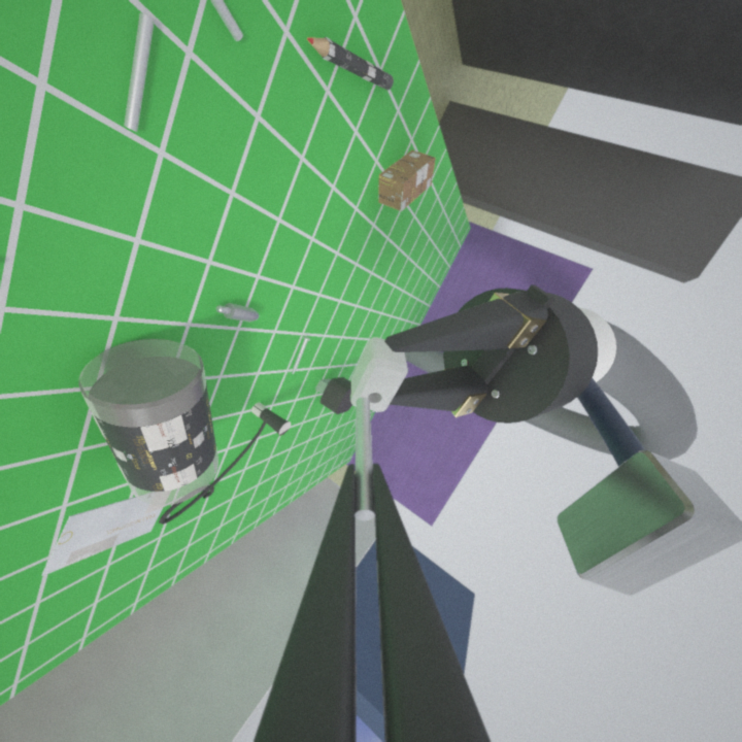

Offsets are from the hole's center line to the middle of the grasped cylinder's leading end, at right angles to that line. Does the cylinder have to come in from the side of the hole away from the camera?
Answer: No
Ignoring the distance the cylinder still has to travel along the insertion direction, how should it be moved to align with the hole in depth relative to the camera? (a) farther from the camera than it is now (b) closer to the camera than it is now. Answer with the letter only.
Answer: a
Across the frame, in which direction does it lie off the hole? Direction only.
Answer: left
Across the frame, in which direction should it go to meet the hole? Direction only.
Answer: right
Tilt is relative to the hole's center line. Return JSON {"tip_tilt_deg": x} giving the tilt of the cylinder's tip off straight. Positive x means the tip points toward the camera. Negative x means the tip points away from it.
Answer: {"tip_tilt_deg": -2.6}
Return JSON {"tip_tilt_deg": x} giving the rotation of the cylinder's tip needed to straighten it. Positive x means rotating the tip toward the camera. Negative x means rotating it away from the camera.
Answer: {"tip_tilt_deg": 2.6}
